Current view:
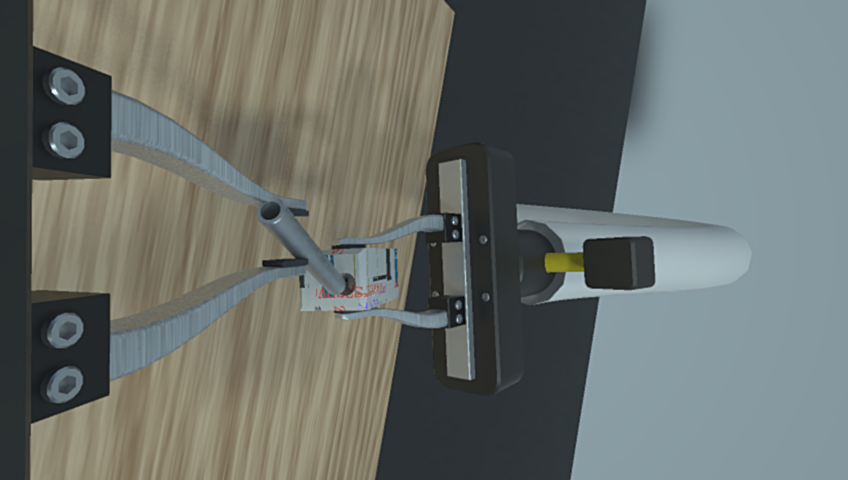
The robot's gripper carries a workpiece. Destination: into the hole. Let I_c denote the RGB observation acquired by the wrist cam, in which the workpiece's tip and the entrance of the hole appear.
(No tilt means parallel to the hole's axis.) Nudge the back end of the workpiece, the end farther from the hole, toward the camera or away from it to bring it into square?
Away from it

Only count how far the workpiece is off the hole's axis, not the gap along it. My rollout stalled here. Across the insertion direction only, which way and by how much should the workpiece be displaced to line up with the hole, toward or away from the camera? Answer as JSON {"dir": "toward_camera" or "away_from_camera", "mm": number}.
{"dir": "toward_camera", "mm": 1}

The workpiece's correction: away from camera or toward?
Toward the camera.

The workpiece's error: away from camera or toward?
Away from the camera.

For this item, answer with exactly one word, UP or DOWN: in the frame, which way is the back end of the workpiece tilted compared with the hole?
UP

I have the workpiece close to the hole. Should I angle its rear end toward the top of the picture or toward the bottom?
Bottom

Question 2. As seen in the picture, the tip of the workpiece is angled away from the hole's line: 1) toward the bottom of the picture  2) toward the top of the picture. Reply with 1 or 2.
1
